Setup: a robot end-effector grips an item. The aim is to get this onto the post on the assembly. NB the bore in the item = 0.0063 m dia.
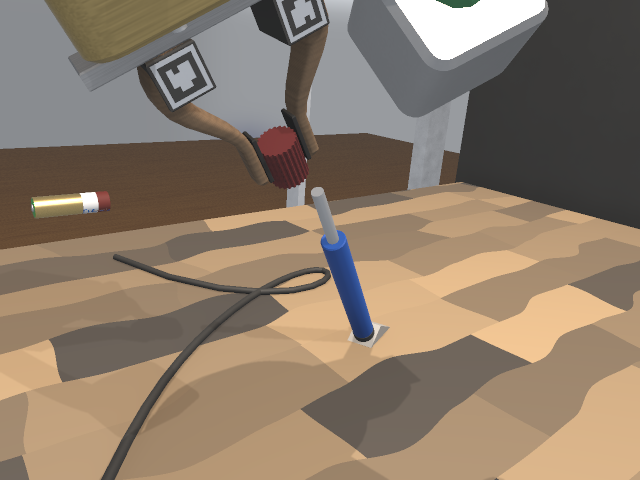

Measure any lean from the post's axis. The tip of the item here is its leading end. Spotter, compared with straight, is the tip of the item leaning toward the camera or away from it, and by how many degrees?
Away from the camera, 3.0°
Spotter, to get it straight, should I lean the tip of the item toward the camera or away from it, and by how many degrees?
Toward the camera, 3.0°
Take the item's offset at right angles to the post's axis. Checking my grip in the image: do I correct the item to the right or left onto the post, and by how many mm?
Right, 8.5 mm
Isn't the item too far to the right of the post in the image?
No
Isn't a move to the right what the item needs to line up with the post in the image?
Yes
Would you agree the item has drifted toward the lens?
Yes
